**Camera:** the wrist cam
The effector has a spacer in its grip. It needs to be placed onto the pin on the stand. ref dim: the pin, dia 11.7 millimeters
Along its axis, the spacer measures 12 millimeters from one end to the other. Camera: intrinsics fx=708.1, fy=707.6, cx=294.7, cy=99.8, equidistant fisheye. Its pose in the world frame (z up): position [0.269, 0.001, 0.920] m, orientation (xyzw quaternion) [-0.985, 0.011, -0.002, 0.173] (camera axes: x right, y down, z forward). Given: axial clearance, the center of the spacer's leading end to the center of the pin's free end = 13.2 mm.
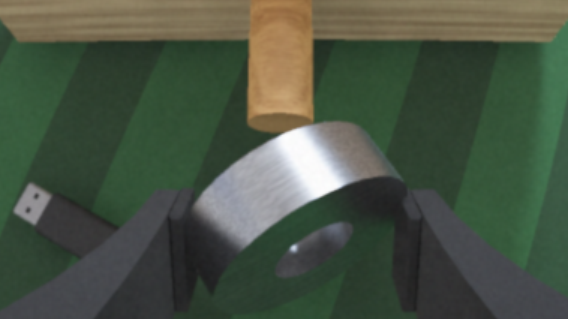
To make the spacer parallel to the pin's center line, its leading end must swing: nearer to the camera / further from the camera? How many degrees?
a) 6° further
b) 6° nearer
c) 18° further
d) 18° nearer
d

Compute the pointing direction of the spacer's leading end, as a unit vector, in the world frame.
[-0.48, 0.84, -0.25]

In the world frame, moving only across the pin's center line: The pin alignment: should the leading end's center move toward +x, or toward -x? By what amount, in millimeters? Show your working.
Move to the right ≈ 0.1 mm, along [1.00, -0.02, -0.02]
Move further from the camera ≈ -0.8 mm, along [-0.02, 0.00, -1.00]
x: 0.1 × 1.0 + -0.8 × -0.02 = 0.1 mm
Answer: 0.1 mm +x

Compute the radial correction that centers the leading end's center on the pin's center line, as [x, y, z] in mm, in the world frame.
[0.1, 0.0, 0.8]

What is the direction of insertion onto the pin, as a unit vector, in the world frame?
[0.02, 1.00, 0.00]

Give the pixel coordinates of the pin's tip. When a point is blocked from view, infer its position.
(280, 123)

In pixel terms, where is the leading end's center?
(279, 196)

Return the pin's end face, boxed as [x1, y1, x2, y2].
[247, 112, 312, 132]

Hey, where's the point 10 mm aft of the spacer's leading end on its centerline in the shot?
(308, 240)

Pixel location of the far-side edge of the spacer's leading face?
(291, 236)

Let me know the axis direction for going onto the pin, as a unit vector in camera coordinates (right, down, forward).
[0.00, -0.94, 0.34]

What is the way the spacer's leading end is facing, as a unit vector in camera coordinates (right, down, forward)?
[-0.50, -0.69, 0.52]

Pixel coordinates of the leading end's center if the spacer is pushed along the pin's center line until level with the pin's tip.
(279, 124)
